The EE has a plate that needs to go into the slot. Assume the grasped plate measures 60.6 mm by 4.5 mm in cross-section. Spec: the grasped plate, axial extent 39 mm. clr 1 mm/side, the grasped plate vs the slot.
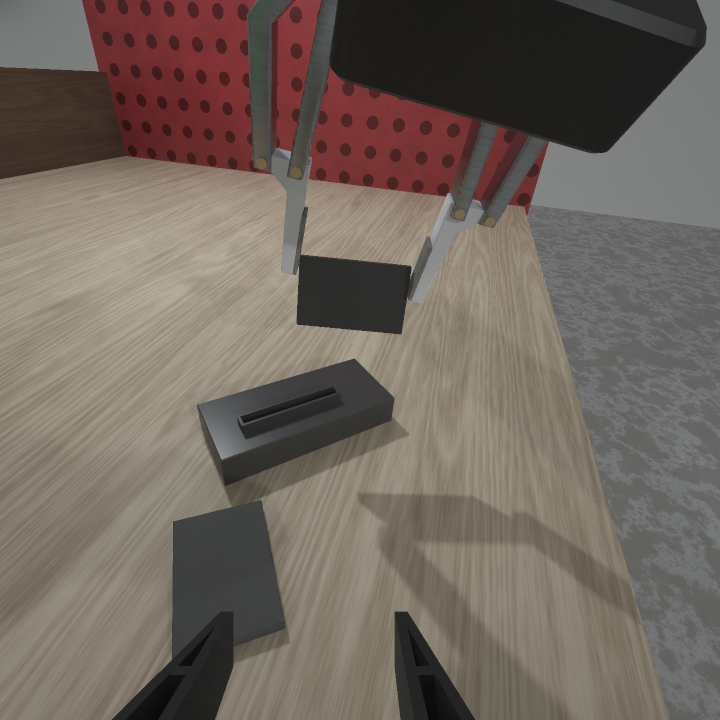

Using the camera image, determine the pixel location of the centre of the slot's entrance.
(291, 403)
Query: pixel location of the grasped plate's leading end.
(349, 328)
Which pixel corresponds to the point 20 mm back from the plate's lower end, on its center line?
(352, 294)
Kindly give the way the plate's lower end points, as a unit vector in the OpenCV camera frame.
[-0.10, 0.92, 0.37]
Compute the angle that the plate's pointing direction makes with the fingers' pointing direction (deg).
22°
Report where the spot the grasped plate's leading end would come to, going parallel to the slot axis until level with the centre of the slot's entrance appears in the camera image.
(344, 395)
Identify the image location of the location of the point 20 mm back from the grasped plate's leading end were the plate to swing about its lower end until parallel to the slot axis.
(351, 297)
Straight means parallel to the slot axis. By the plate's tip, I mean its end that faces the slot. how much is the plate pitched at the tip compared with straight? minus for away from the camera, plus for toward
+12°
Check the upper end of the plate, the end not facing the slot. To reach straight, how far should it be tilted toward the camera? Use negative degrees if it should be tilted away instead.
12°
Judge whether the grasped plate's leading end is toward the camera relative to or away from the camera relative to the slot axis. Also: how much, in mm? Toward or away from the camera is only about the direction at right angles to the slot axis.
Away, 9 mm
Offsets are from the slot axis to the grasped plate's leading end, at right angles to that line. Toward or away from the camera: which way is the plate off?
Away from the camera
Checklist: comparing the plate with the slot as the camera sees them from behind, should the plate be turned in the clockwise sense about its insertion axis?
No
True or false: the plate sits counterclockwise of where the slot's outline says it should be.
False.
